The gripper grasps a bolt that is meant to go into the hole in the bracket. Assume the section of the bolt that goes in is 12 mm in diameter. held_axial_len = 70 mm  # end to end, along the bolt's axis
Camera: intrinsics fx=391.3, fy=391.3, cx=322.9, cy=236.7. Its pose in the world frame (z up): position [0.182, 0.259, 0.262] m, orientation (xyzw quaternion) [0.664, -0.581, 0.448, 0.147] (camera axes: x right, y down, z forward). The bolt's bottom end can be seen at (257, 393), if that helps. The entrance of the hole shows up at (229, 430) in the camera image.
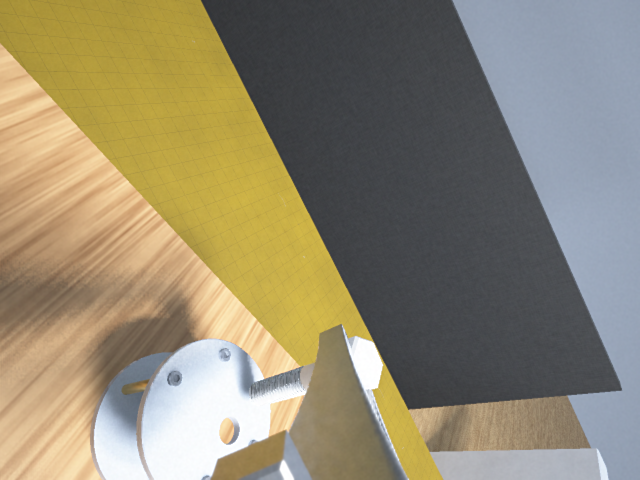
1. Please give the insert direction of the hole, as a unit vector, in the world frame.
[0.00, 0.00, -1.00]

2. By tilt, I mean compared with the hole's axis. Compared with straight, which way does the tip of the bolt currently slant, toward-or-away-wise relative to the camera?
Away from the camera

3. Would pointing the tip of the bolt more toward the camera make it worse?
No

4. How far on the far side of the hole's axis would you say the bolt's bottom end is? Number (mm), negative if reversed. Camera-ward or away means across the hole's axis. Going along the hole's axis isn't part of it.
12.3

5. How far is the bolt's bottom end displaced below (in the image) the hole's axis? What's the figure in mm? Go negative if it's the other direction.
-14.7

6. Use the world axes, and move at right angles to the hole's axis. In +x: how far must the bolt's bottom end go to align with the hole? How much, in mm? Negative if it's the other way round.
-15.3

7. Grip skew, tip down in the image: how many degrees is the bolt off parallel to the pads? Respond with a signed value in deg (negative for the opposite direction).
9

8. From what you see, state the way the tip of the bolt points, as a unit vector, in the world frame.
[-0.08, -0.04, -1.00]

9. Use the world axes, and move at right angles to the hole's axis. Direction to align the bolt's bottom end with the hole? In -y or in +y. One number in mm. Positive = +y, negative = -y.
11.5

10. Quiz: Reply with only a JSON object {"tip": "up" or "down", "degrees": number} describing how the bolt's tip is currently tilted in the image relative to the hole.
{"tip": "down", "degrees": 5}

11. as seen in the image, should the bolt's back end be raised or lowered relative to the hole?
it should be lowered.

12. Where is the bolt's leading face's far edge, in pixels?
(266, 393)

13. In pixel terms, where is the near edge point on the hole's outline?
(218, 432)

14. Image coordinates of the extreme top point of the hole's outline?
(229, 416)

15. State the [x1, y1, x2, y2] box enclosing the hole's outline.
[218, 416, 239, 445]

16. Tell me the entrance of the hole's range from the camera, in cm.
21.0 cm

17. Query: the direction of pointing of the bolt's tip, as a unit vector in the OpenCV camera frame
[-0.73, 0.41, 0.55]

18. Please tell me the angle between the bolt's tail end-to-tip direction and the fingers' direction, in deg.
60

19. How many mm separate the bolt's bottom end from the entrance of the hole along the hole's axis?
6.8 mm

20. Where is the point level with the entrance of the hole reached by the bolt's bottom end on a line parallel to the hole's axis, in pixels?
(248, 395)

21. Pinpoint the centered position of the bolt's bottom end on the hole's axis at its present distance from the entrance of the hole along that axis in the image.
(238, 429)
